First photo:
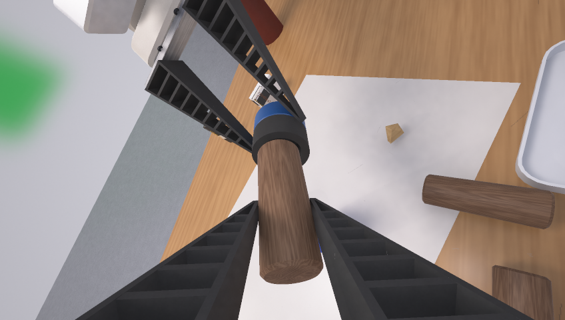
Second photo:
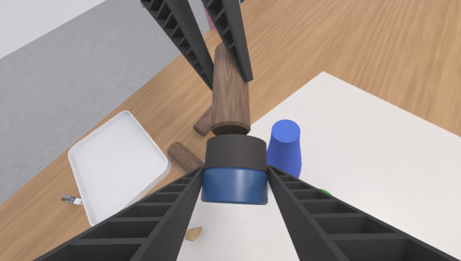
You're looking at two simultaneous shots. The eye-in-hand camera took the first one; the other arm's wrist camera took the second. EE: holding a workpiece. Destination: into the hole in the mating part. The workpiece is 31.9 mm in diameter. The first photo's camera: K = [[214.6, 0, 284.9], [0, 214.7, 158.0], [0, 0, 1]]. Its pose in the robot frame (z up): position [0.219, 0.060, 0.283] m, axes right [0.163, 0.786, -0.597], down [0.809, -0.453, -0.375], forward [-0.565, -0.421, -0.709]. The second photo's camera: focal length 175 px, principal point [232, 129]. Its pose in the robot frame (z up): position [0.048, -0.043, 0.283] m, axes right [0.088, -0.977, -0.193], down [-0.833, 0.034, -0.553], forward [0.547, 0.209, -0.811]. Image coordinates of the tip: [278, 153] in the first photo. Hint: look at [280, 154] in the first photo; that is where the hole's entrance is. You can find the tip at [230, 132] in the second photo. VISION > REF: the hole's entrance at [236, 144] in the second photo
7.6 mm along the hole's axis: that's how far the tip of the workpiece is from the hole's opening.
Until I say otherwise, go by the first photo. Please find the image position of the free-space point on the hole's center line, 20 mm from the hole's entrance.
[281, 172]
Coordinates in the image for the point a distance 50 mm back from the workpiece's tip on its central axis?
[284, 210]
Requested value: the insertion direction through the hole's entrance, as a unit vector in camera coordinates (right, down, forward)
[-0.04, -0.72, 0.69]
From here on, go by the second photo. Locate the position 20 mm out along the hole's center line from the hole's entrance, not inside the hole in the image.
[237, 122]
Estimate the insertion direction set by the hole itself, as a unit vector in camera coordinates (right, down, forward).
[-0.05, 0.92, -0.38]
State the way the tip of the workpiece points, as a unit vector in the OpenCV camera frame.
[0.00, 0.91, -0.41]
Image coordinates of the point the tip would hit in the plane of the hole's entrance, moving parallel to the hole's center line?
[230, 141]
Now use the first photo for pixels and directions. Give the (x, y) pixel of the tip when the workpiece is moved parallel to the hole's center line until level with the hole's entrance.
[278, 146]
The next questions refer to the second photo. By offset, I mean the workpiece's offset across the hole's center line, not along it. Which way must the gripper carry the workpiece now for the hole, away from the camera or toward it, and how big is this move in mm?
Away from the camera, 6.9 mm.
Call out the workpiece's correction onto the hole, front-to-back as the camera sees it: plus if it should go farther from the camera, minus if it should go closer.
+6.9 mm
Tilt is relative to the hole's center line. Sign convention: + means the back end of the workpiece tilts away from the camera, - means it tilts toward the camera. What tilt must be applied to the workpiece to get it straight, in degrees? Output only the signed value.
-2
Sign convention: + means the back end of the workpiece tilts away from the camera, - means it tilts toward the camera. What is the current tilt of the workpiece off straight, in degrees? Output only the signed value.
+2
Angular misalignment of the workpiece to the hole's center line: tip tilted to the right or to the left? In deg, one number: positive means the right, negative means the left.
+3
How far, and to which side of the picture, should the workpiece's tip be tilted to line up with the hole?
3° to the left
